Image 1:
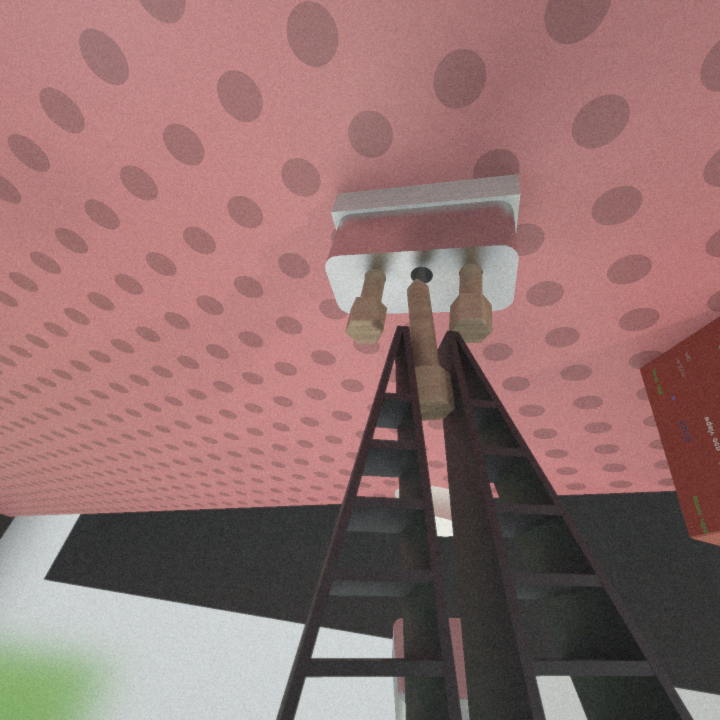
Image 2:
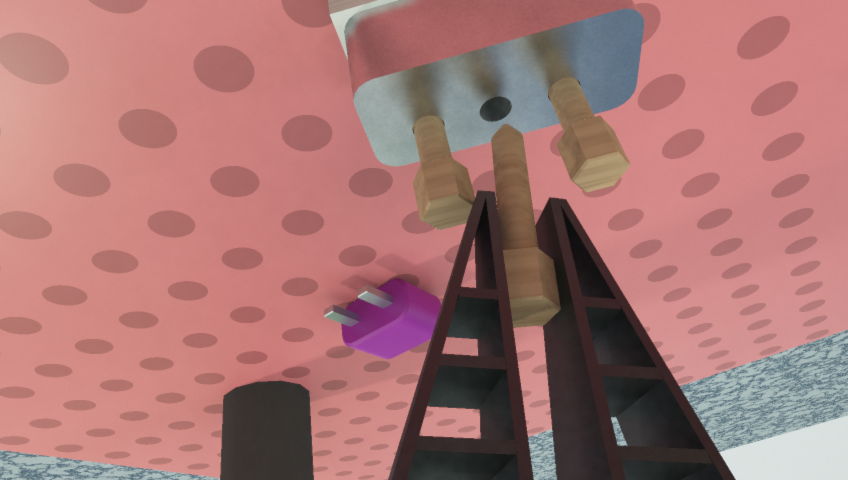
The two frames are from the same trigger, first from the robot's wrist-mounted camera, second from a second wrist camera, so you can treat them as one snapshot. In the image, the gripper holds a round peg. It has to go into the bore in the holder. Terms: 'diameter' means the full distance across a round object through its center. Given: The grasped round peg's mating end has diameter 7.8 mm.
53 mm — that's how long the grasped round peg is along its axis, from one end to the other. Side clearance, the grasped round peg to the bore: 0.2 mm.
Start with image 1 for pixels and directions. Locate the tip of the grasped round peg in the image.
[416, 281]

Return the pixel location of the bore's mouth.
[421, 275]

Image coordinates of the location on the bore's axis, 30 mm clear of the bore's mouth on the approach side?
[414, 337]

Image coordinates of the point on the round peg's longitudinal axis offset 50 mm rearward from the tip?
[430, 402]

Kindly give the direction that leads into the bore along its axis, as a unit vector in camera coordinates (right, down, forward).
[0.17, -0.79, 0.59]

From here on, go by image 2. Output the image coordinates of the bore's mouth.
[495, 109]

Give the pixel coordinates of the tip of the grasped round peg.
[505, 126]

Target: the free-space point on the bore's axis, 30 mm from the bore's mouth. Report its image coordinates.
[526, 201]

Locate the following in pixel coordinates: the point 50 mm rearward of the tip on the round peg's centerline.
[525, 301]

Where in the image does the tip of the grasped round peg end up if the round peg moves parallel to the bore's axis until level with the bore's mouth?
[501, 113]

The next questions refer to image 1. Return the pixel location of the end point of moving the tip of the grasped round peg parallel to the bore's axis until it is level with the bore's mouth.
[417, 272]

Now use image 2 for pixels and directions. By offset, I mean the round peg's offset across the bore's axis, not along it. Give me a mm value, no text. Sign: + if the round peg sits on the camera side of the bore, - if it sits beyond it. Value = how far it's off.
-2

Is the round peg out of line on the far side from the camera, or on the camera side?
On the far side from the camera, 2 mm.

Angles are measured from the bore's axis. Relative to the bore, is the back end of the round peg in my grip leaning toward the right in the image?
No

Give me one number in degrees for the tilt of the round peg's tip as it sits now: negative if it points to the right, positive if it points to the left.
-9°

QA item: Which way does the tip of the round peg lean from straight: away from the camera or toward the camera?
The tip leans 4° away from the camera.

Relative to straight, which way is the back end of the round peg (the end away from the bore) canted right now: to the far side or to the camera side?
Camera side

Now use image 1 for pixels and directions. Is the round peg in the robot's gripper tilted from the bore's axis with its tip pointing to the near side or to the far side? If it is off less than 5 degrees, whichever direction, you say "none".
none

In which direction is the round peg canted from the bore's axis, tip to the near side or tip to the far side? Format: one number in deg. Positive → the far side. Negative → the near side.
-1
